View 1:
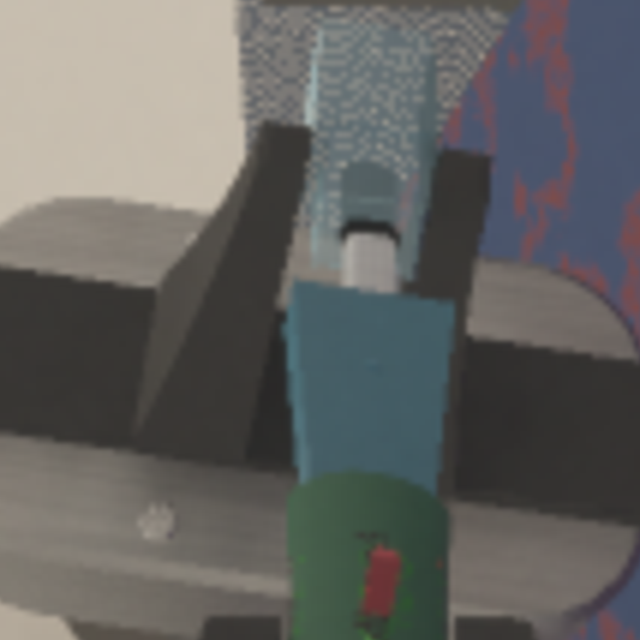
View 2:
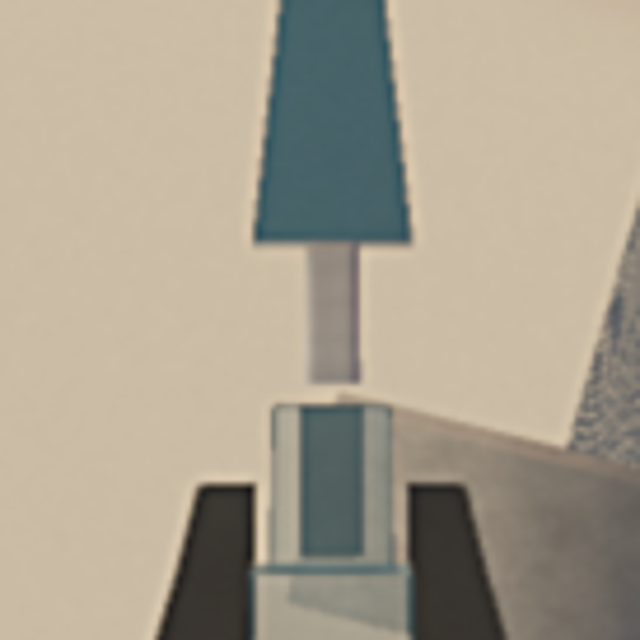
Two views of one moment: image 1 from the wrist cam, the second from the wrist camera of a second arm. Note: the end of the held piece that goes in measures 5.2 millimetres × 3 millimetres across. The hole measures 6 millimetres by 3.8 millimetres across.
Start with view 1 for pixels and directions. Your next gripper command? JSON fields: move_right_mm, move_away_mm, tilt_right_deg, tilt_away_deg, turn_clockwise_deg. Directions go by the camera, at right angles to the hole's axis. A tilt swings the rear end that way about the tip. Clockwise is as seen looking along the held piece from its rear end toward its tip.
{"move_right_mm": -0.1, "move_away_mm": -0.1, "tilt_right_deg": 0, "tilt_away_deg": 0, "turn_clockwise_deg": 0}
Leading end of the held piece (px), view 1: [369, 247]
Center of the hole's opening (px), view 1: [369, 237]
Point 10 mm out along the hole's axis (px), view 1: [368, 290]
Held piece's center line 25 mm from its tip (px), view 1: [369, 392]
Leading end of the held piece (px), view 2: [332, 384]
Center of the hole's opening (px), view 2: [331, 405]
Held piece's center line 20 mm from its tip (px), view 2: [332, 168]
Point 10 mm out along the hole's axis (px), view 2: [331, 293]
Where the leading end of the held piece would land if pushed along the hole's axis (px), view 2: [332, 405]
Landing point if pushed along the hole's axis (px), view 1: [369, 238]
